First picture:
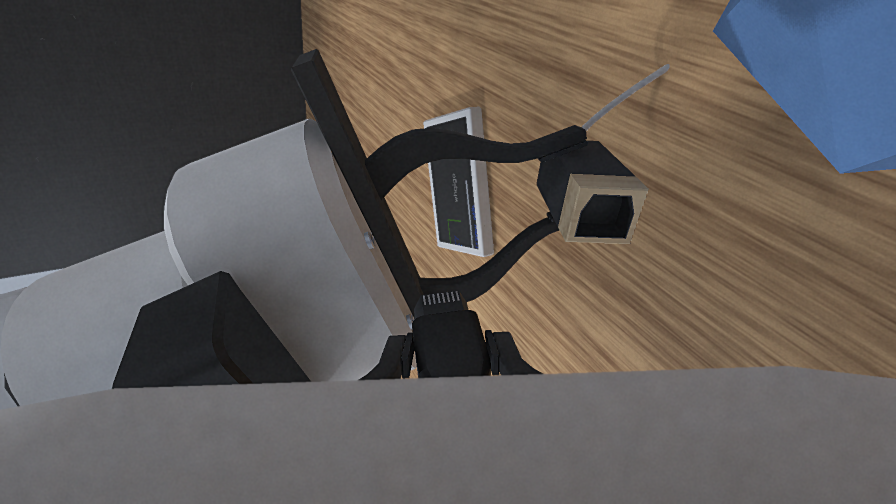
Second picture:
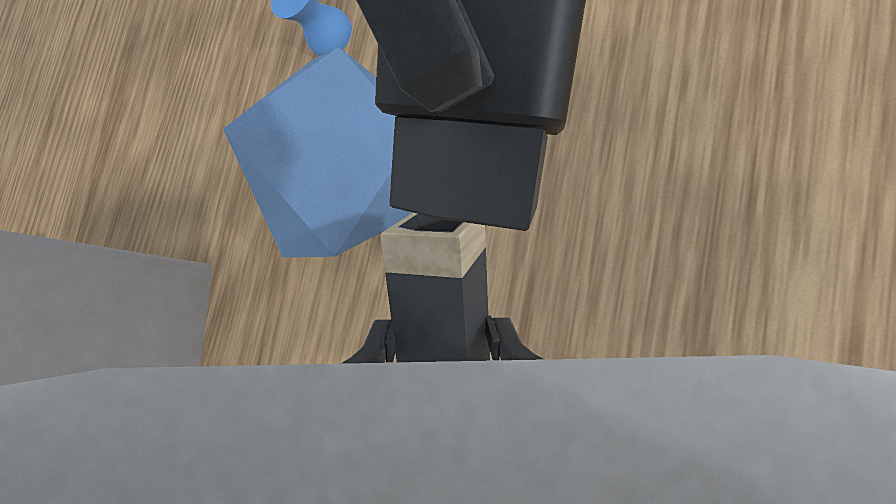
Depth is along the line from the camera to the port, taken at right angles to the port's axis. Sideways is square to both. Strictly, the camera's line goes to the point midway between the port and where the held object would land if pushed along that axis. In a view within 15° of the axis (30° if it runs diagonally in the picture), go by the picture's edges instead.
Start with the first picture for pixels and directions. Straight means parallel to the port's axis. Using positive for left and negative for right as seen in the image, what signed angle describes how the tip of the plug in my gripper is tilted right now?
5°
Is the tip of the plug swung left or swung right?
It's swung left.
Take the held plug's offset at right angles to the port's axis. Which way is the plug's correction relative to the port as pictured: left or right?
Right
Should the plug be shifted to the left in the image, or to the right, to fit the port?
It should be shifted to the right.
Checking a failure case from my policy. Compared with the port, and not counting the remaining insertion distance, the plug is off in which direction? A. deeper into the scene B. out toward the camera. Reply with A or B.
A
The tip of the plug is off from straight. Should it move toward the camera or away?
away
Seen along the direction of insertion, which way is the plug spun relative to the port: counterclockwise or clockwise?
It's spun counterclockwise.
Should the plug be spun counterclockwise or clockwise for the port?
Clockwise
